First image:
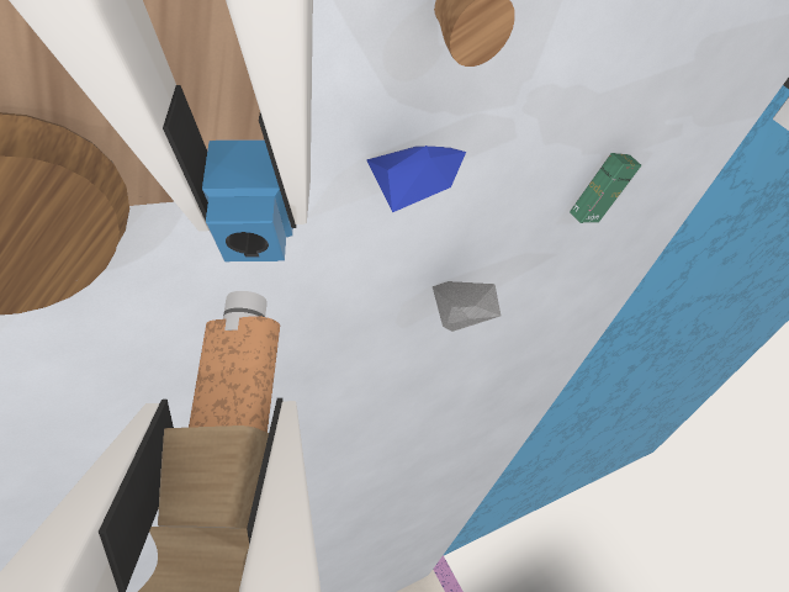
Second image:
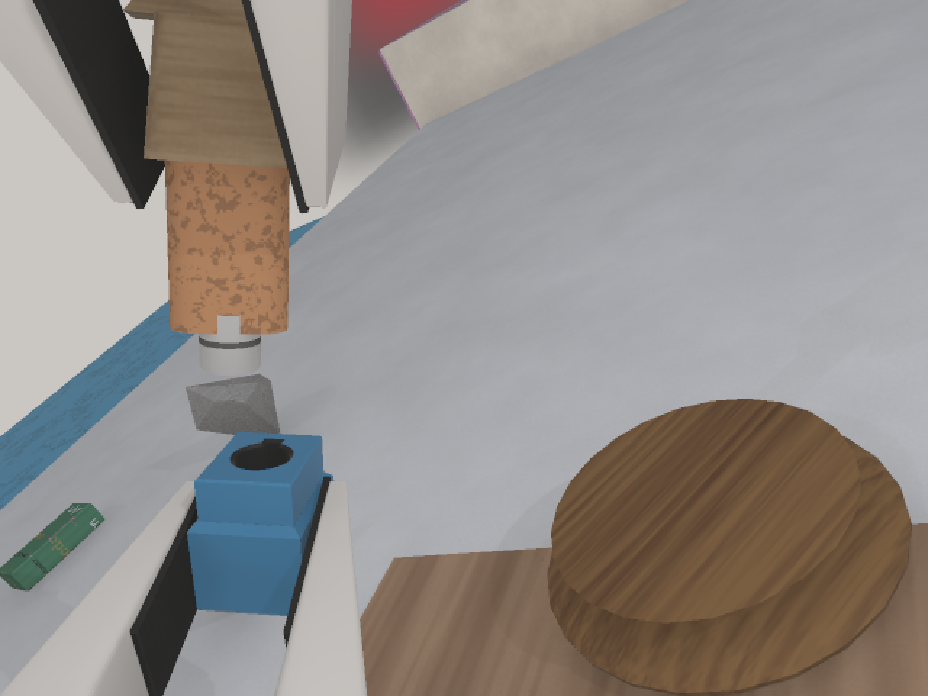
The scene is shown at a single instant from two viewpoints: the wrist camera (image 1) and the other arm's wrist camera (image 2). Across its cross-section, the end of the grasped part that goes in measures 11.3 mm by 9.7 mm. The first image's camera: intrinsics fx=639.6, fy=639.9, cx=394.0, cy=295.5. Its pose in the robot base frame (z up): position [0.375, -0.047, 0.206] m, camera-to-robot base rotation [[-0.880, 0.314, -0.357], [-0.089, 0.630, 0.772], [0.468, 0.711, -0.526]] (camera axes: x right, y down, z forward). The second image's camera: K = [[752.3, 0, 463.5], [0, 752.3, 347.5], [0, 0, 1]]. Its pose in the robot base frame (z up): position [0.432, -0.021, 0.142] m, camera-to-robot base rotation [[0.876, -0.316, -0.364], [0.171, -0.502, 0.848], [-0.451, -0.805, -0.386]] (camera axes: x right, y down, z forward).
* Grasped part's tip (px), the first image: [247, 298]
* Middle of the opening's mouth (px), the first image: [247, 243]
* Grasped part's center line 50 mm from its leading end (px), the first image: [215, 516]
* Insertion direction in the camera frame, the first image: [-0.02, -0.89, 0.45]
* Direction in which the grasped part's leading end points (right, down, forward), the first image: [0.04, -0.91, 0.40]
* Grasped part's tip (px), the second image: [230, 366]
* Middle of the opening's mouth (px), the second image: [262, 455]
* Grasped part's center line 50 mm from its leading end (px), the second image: [227, 43]
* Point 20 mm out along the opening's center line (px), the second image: [253, 349]
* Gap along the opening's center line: 18 mm
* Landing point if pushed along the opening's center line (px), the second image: [239, 466]
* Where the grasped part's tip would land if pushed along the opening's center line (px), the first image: [253, 234]
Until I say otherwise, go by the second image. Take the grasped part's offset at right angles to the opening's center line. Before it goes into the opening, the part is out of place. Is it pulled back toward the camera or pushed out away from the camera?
Pulled back
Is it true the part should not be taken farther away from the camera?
No
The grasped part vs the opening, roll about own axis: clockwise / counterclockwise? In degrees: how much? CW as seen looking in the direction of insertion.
Counterclockwise, 19°
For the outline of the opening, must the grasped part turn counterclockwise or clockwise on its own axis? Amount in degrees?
Clockwise, 19°
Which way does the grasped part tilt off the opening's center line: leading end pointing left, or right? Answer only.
Left
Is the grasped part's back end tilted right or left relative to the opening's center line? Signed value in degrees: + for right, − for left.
4
